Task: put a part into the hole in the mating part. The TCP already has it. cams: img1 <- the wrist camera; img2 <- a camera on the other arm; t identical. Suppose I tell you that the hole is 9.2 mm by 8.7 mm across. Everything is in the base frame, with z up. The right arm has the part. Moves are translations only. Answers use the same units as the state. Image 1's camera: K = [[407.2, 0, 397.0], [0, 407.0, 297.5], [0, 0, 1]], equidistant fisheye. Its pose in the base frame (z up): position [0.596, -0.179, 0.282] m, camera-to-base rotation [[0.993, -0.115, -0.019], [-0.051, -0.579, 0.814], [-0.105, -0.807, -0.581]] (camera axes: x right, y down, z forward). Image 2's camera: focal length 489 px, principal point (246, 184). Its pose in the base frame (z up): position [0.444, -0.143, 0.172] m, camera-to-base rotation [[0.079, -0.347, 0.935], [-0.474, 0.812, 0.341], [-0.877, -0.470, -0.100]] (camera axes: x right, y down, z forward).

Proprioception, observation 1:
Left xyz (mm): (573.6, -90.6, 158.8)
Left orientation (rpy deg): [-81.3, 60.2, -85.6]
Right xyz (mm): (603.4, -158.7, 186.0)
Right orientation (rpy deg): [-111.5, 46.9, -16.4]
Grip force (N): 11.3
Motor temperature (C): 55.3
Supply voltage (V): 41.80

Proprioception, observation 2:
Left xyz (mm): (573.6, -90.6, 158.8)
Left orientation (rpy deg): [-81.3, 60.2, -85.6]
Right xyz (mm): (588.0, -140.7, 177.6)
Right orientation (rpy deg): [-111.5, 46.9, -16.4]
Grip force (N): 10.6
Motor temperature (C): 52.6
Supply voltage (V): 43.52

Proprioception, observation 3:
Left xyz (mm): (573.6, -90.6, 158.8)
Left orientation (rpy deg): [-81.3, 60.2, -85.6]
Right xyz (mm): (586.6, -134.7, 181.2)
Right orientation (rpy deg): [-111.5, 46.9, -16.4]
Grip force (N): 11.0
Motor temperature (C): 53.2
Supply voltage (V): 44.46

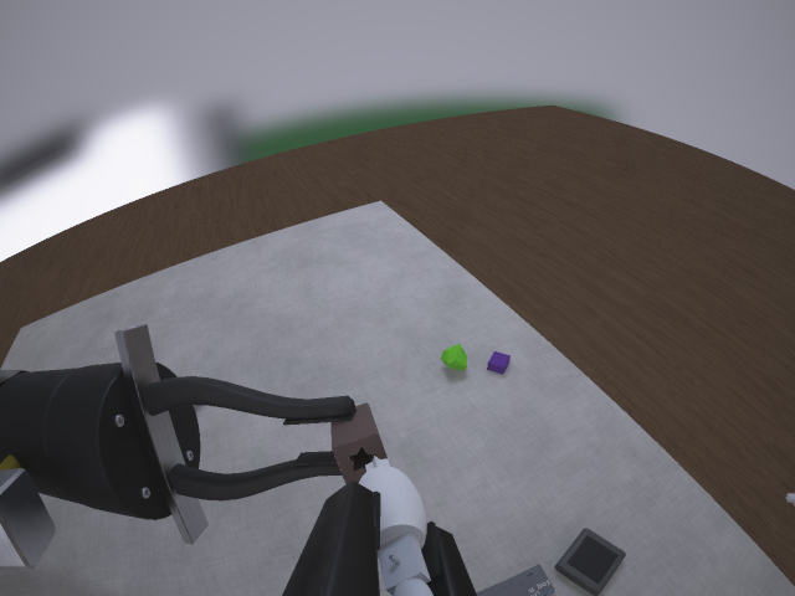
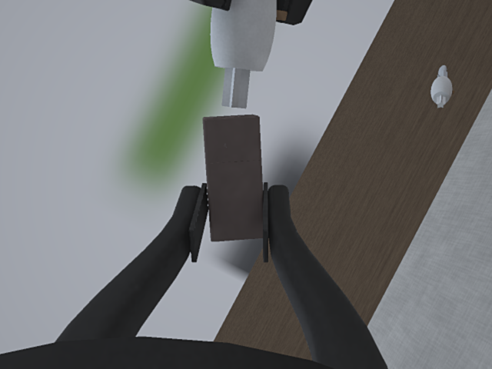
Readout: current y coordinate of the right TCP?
-134.7 mm
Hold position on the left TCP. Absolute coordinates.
(573.6, -90.6, 158.8)
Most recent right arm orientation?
[-111.5, 46.9, -16.4]
